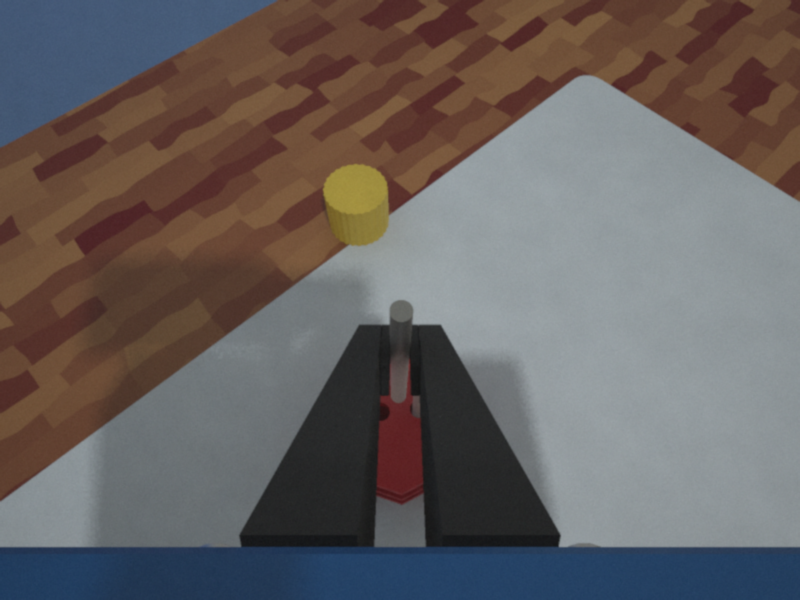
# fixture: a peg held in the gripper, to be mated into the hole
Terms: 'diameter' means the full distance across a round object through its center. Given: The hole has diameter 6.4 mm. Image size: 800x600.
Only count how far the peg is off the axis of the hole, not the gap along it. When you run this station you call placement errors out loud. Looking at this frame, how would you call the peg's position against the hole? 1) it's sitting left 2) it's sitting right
2
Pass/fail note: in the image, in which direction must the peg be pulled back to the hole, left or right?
Left
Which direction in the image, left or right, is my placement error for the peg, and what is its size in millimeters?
Right, 6 mm
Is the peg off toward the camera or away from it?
toward
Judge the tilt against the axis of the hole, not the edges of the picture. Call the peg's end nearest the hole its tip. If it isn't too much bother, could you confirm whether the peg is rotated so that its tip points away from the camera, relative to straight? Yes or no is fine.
Yes
